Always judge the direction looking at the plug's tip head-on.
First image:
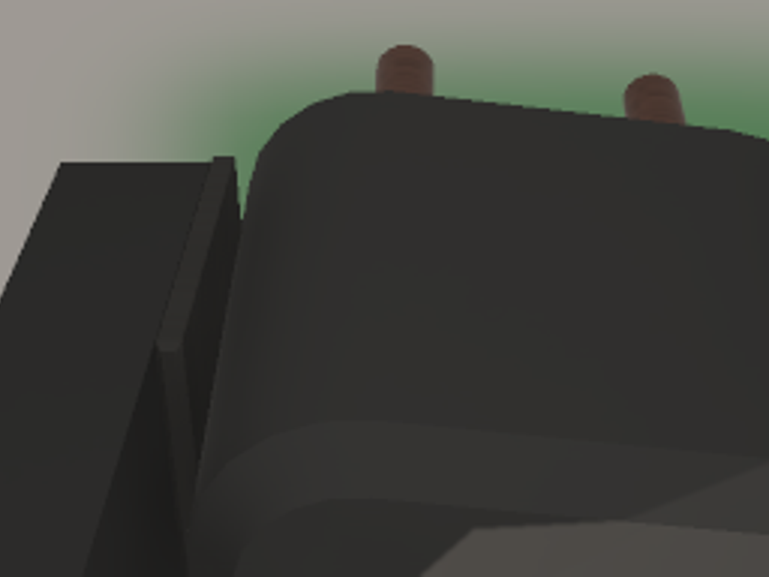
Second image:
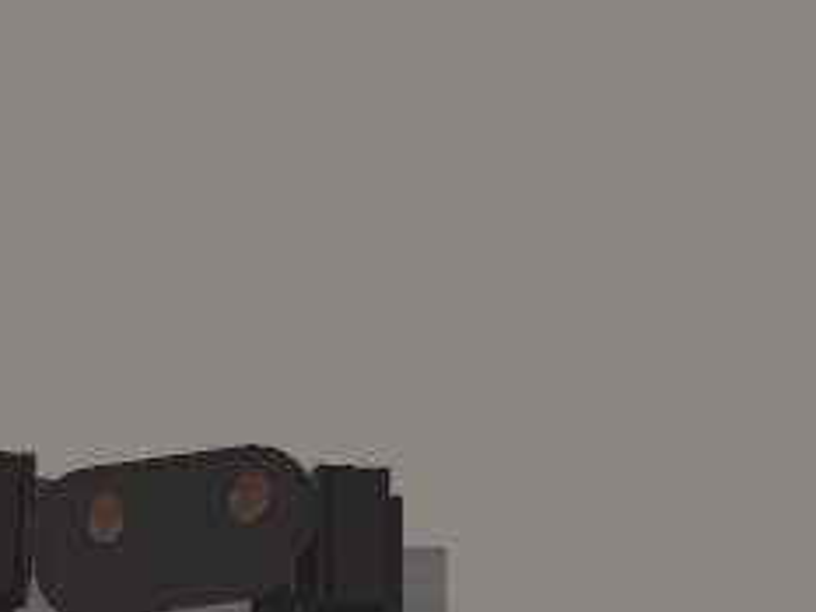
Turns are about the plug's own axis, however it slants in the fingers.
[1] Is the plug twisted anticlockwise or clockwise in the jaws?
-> Anticlockwise
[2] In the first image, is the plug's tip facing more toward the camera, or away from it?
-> Away
